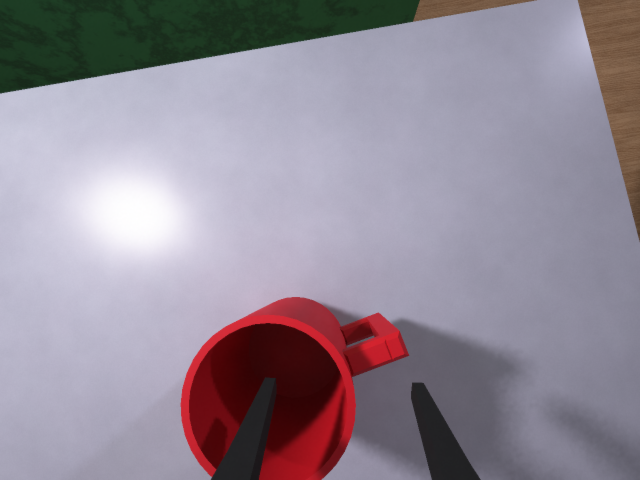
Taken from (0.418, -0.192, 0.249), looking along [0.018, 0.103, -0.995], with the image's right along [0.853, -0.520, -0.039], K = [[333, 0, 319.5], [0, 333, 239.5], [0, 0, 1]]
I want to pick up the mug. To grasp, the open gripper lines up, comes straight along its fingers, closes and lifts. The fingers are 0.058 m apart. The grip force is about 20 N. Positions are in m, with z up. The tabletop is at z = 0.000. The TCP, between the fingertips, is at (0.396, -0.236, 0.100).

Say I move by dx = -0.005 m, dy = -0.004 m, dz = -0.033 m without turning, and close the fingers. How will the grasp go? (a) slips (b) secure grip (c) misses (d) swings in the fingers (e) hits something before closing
b

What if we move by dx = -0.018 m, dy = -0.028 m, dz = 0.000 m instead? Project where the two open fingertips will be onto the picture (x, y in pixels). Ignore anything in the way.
(272, 465) and (410, 471)

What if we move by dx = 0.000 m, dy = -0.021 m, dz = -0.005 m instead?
(301, 421) and (434, 426)

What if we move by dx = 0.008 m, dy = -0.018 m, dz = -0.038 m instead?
(318, 382) and (426, 386)

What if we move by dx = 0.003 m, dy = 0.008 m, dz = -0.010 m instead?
(277, 358) and (403, 362)

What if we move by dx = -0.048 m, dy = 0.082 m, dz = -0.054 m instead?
(157, 277) and (250, 279)

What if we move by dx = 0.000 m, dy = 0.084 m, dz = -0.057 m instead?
(223, 234) and (315, 236)

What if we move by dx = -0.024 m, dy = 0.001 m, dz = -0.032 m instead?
(247, 386) and (357, 390)
